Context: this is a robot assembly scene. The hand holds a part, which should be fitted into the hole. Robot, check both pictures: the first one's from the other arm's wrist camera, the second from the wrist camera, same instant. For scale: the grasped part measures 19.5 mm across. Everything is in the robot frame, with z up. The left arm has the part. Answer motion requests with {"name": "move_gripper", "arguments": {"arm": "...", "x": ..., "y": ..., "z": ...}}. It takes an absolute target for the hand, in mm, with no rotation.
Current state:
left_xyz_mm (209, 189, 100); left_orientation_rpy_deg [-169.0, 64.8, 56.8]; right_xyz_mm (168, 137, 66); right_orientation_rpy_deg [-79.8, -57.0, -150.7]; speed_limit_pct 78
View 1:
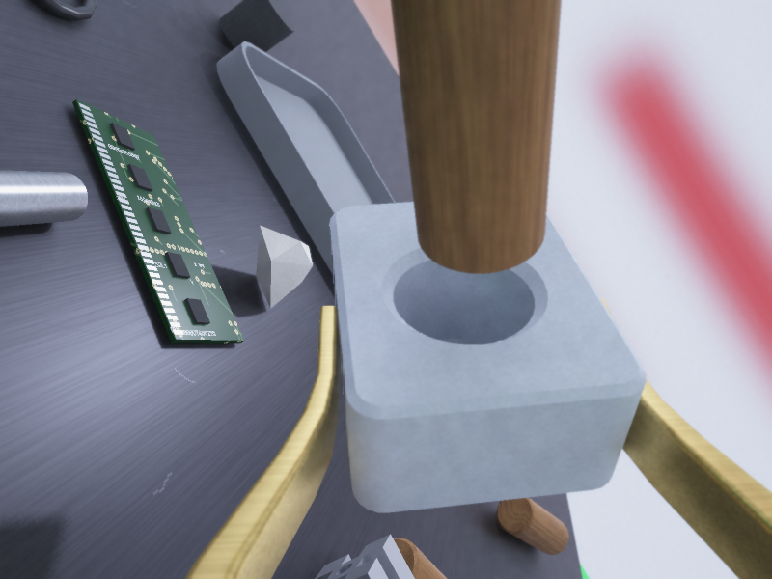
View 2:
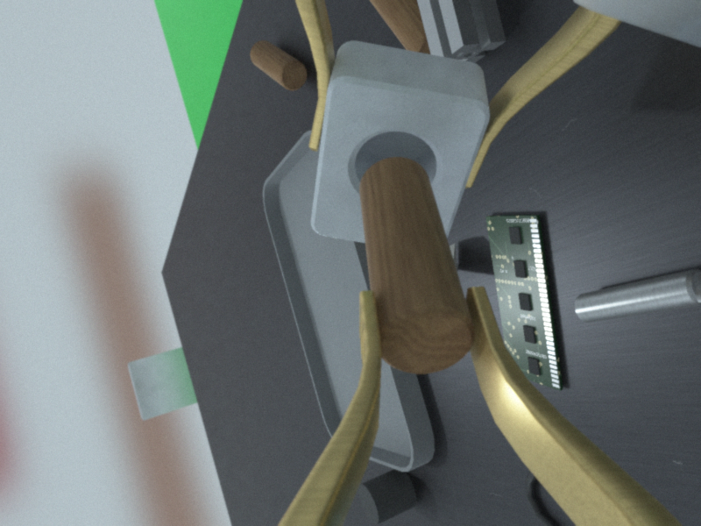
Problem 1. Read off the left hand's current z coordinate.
100
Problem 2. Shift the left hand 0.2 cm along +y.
{"name": "move_gripper", "arguments": {"arm": "left", "x": 209, "y": 191, "z": 100}}
